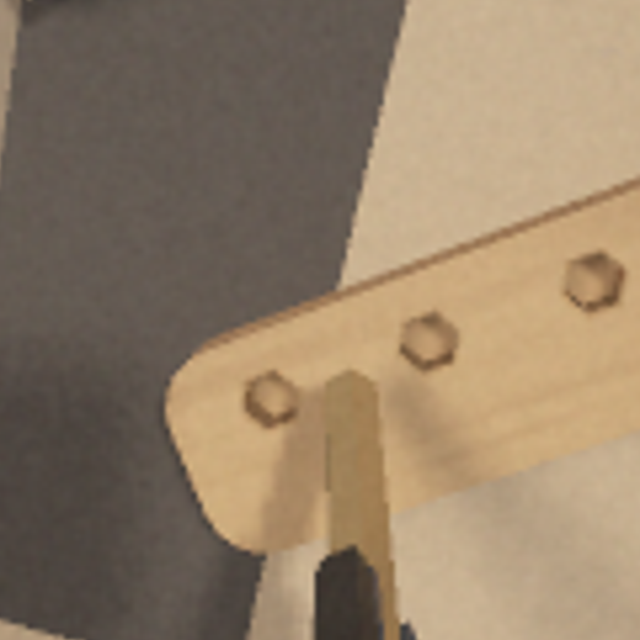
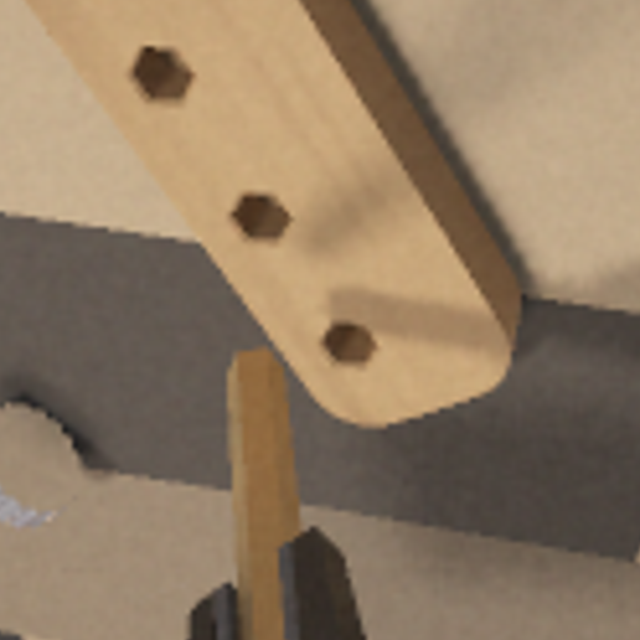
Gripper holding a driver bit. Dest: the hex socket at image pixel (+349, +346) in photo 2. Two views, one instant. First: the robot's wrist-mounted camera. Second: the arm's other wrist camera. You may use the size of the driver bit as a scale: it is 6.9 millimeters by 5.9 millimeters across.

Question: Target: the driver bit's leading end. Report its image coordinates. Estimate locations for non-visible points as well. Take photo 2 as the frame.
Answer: (255, 369)

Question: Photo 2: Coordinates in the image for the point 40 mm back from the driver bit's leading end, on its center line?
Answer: (271, 579)

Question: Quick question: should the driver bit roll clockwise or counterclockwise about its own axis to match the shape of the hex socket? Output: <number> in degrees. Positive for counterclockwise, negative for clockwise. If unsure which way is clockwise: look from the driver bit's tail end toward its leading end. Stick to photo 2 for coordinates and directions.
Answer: -6

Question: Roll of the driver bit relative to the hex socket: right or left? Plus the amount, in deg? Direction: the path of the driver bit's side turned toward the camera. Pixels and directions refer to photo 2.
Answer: Left, 6°

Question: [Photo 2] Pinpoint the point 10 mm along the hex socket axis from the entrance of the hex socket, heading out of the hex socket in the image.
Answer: (333, 395)

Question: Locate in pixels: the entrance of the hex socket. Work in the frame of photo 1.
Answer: (270, 401)

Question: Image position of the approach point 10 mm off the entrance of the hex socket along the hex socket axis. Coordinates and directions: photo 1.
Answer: (260, 419)

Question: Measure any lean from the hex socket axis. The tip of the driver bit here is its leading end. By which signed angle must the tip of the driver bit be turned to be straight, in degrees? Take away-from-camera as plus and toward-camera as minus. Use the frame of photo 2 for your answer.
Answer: -14°

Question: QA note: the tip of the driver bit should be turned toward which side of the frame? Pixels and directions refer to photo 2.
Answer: Right

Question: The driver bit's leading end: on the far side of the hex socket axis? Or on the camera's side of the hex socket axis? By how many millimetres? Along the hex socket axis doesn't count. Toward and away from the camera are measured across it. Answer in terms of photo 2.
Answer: Camera's side, 7.9 mm

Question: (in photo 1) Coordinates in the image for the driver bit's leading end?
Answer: (349, 392)

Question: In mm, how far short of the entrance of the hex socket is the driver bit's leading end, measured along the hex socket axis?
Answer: 19.1 mm

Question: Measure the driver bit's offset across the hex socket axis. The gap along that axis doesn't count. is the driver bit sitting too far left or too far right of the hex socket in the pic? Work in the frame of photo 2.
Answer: too far left

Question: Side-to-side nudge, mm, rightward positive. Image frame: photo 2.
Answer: 10.2 mm

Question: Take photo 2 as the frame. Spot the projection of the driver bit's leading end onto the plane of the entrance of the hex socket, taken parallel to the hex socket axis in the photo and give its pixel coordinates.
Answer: (290, 275)

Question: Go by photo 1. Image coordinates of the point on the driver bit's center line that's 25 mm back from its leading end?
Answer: (357, 516)

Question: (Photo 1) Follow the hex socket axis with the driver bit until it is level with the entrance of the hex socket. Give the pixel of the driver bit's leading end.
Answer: (360, 360)

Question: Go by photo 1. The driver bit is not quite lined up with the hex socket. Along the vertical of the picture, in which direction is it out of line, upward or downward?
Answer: Upward

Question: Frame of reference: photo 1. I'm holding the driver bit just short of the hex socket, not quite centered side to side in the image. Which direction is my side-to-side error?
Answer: Rightward.

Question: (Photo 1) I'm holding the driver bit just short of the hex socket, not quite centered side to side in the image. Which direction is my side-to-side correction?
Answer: Leftward.

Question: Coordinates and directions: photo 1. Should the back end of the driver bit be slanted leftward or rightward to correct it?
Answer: It should be slanted leftward.
